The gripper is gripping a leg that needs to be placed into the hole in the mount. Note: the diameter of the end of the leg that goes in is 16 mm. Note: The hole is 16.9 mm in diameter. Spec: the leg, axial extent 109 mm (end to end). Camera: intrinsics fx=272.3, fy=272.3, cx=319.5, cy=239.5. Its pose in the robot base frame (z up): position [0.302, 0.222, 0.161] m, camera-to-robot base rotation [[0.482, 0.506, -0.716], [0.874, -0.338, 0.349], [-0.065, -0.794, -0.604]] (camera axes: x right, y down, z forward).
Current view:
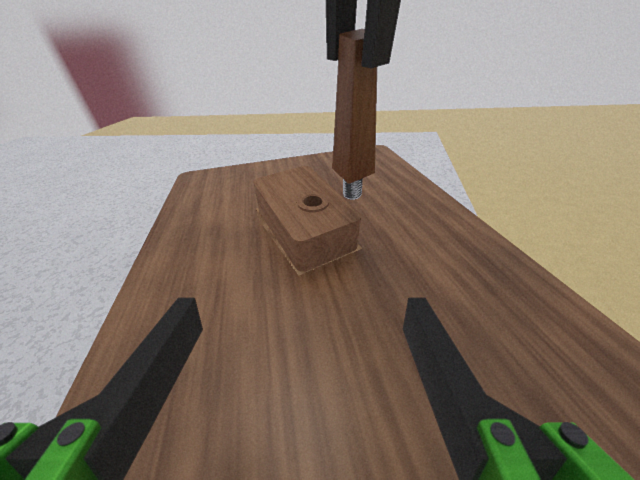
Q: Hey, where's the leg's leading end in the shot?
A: [352, 193]
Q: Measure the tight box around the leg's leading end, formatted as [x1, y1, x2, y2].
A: [343, 188, 361, 199]
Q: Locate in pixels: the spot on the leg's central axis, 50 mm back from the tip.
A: [354, 138]
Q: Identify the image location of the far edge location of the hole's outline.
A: [313, 194]
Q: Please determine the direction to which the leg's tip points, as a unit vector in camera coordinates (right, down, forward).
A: [0.06, 0.64, 0.77]
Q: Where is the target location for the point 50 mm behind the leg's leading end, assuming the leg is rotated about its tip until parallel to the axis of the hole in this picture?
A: [357, 134]
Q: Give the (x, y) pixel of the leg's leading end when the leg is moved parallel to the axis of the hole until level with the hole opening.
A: [351, 206]
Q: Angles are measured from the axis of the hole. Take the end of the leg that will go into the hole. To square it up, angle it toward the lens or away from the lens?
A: Toward the lens
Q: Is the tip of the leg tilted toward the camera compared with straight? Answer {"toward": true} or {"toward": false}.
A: {"toward": false}
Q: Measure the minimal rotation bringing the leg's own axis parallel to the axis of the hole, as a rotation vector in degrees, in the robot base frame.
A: [-6, -4, 1]
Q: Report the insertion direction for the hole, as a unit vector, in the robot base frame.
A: [-0.12, 0.00, -0.99]
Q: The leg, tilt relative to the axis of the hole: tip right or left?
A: right
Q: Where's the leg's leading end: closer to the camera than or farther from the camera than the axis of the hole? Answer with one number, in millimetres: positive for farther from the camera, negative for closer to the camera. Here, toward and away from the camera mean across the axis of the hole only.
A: -7.3
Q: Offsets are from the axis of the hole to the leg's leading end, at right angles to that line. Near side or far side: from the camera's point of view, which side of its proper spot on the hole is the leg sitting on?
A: Near side
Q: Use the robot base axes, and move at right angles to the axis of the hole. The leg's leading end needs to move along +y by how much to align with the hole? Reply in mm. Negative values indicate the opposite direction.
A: -24.7
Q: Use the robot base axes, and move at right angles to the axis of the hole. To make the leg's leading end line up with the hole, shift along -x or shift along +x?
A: -x
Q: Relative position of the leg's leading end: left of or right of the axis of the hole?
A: right
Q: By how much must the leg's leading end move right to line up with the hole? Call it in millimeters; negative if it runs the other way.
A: -33.6
